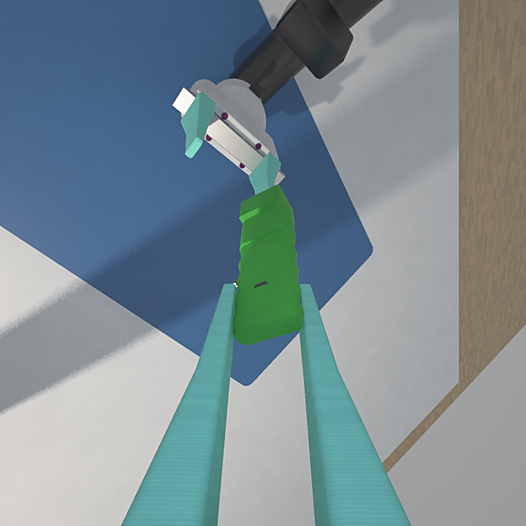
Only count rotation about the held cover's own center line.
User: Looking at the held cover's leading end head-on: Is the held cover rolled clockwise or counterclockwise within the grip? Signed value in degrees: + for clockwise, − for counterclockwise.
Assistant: 28.5

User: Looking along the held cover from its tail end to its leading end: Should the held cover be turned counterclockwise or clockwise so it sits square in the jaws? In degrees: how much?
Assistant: 28.5° clockwise

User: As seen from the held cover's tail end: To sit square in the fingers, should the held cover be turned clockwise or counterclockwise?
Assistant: Clockwise
